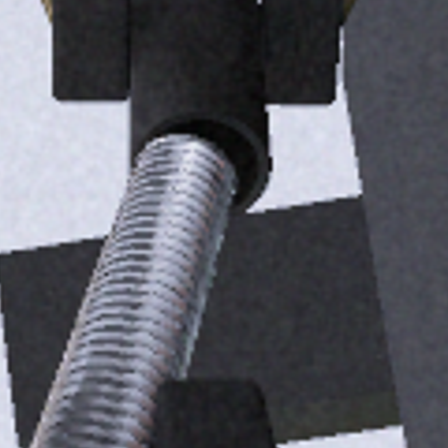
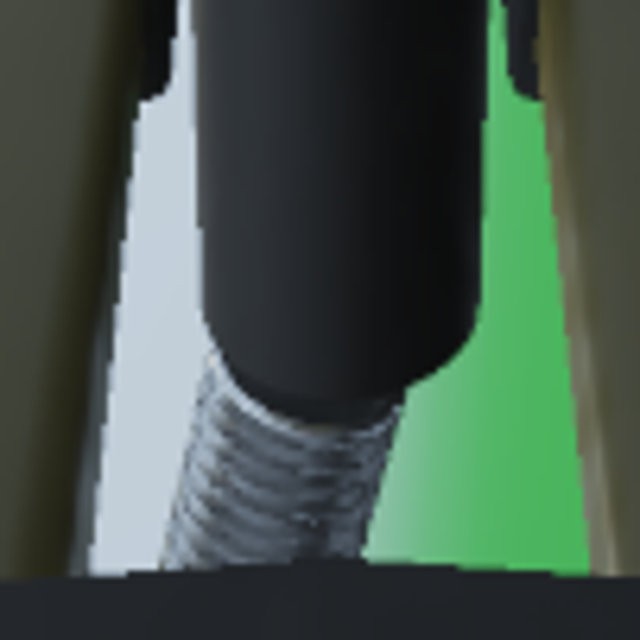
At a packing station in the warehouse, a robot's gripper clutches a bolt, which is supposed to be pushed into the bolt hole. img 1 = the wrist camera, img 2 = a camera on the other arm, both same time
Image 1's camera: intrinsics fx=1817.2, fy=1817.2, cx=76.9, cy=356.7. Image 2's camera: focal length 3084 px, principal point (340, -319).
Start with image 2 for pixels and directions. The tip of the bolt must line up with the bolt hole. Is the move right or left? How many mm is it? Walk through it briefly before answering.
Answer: Tip at (312, 355), bolt hole at (340, 303)
Gap along the axis ≈ 3.1 mm
Pushed straight in, it lands at (311, 316)
Its miss has a component of 28.7 px left
Scale that way ≈ 17.42 px/mm
Offset = 28.7 / 17.42 = 1.6 mm
Final answer: Right, 1.6 mm
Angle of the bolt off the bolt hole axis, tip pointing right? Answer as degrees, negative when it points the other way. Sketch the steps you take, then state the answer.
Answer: Tip at (312, 355)
10 mm back along its center line: (281, 475)
If it were straight, that would be at (312, 478)
The difference has a component of 31.7 px left
At about 16.8 px/mm, that's 31.7 / 16.8 = 1.9 mm
Its back end leans asin(1.9 / 10) = 11° that way, so its tip points right
Final answer: 11
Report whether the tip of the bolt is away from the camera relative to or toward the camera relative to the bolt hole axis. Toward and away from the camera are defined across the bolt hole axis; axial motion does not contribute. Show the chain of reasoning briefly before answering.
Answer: Image 2: tip at (312, 355), bolt hole at (340, 303)
Image 1: tip at (185, 177), bolt hole at (199, 169)
Let g be the gap along the axis, d the offset away from image 2's camera, and s the offset to the right in image 2
s ≈ -1.6 mm
In image 2 it looks 3.0 mm out along the axis: 0.73 g - 0.69 d = 3.0
In image 1 it looks 0.8 mm out along the axis: 0.56 g + 0.83 d + 0.06 s = 0.8
Solving: g = 3.1 mm, d = -1.0 mm
Final answer: Toward
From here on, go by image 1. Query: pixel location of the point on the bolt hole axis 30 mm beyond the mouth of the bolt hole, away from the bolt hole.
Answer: (205, 339)
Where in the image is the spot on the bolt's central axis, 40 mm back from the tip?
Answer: (109, 413)
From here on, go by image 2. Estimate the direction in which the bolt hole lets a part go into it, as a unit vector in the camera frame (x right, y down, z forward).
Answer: [0.00, -0.85, -0.53]
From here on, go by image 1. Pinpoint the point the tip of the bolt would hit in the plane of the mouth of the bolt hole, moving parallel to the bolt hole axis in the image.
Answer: (185, 161)
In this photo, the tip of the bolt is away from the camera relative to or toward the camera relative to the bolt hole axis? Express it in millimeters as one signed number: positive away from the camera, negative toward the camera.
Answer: -1.1
